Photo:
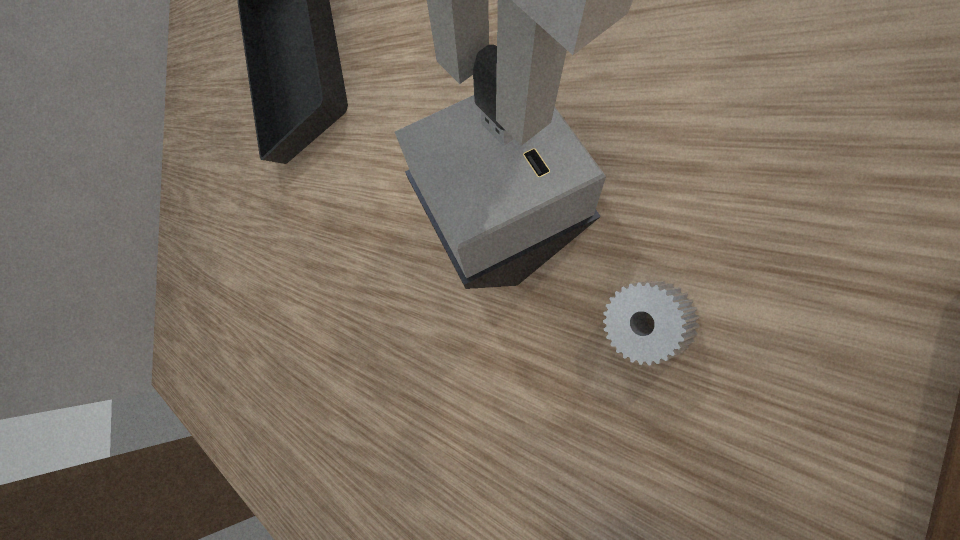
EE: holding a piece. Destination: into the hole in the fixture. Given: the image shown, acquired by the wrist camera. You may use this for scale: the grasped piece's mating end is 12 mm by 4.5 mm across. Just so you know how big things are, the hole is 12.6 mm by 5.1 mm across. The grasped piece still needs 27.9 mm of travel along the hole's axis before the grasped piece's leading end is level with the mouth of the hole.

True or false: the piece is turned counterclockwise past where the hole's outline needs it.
True

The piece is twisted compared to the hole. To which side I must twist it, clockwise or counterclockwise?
Clockwise

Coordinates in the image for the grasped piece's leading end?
(497, 131)

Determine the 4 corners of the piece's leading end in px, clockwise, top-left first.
(480, 123), (490, 116), (513, 139), (503, 146)

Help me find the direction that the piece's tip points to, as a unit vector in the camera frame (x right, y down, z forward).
[0.04, 0.26, 0.96]

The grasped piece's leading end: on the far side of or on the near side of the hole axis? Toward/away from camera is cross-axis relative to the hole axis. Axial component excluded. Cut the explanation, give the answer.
near side

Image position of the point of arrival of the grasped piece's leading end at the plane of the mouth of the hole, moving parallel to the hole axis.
(500, 176)

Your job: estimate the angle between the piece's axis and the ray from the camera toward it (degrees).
33

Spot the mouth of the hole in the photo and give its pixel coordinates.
(536, 162)

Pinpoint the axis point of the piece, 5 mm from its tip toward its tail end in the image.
(497, 122)
